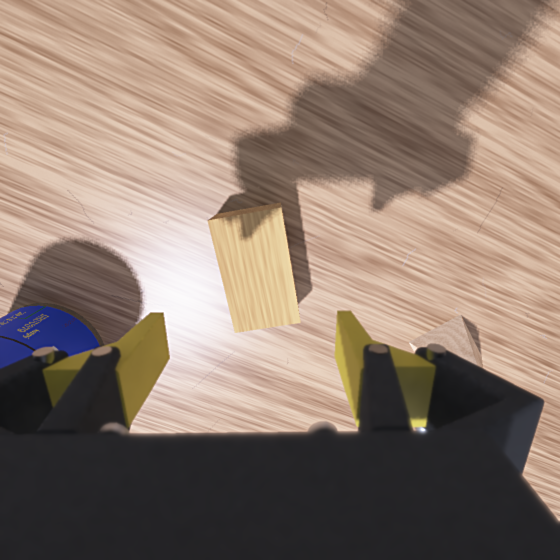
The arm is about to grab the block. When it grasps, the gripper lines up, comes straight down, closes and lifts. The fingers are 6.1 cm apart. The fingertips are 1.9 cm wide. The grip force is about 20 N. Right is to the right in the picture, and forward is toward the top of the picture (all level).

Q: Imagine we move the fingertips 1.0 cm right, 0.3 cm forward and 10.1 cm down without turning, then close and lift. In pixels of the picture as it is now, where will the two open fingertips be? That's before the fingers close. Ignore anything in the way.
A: (231, 256) and (325, 255)

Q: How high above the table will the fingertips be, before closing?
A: 0.0 cm

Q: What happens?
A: A finger hits the block on the way in.

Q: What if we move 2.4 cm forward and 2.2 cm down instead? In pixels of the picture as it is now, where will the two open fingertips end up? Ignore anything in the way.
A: (178, 255) and (329, 253)

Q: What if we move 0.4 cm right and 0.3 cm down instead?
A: (181, 331) and (345, 330)

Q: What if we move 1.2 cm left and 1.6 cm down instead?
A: (149, 317) and (299, 316)

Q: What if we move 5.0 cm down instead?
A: (198, 288) and (319, 287)

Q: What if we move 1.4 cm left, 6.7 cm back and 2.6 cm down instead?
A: (170, 428) and (291, 427)

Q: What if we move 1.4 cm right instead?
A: (206, 335) and (375, 334)

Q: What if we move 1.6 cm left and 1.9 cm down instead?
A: (143, 314) and (290, 312)
